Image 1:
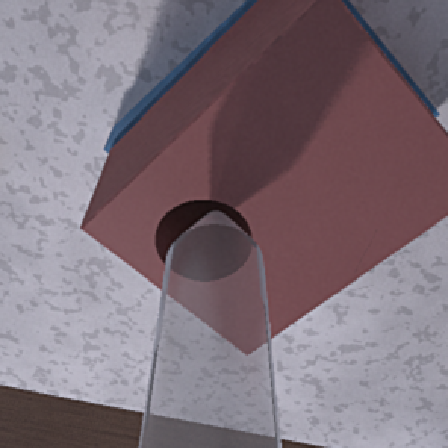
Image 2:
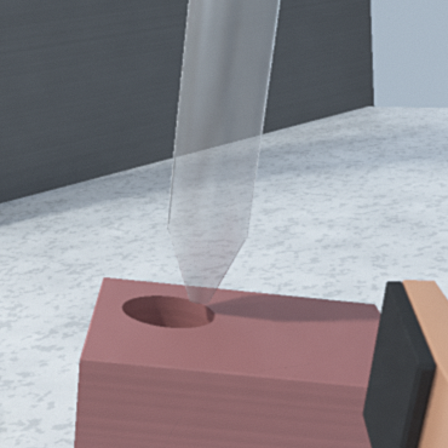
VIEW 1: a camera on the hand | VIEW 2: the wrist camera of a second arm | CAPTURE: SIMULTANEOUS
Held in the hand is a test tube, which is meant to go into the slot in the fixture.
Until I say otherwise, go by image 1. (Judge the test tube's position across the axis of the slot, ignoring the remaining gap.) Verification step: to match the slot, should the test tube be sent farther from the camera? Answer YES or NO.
YES
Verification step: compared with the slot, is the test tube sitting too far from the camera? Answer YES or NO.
NO
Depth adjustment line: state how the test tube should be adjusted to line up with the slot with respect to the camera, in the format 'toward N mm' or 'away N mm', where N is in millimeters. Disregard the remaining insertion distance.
away 9 mm
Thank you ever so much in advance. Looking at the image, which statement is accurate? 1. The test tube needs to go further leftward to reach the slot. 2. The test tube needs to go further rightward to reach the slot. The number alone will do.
1
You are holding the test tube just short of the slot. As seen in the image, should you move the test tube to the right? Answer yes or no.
No
